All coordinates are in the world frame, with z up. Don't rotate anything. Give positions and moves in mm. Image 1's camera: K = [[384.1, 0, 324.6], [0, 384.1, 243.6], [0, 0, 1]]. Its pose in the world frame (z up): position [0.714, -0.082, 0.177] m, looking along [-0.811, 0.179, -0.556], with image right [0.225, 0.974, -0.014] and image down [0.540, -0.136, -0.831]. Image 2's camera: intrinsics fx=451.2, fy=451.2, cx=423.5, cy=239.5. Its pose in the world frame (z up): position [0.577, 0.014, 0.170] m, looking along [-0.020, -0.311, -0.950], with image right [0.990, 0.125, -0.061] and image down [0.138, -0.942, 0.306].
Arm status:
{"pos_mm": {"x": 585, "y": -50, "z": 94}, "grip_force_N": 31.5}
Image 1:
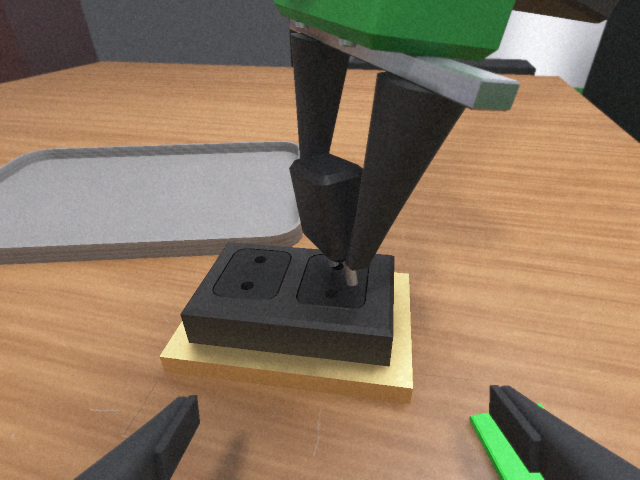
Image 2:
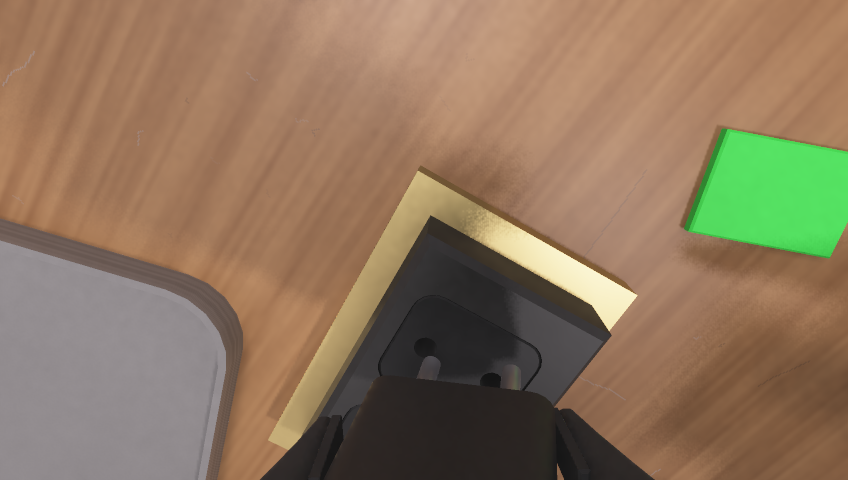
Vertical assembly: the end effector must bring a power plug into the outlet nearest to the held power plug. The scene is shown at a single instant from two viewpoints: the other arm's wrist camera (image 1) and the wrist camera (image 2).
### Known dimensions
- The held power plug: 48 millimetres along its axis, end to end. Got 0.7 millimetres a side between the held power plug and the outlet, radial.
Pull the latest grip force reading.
31.5 N
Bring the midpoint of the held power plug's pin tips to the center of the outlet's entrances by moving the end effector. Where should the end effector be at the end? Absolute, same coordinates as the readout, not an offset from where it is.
{"x": 582, "y": -53, "z": 90}
